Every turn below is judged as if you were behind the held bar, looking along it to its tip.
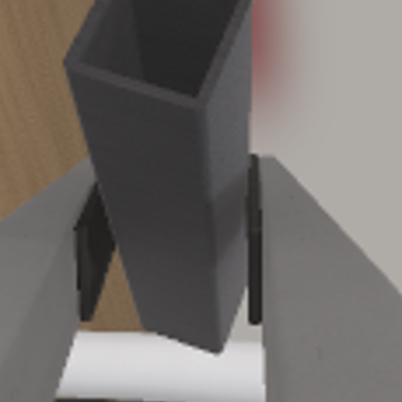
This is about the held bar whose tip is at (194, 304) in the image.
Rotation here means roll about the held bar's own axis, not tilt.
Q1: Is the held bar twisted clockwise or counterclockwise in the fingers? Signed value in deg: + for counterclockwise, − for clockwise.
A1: -19.0
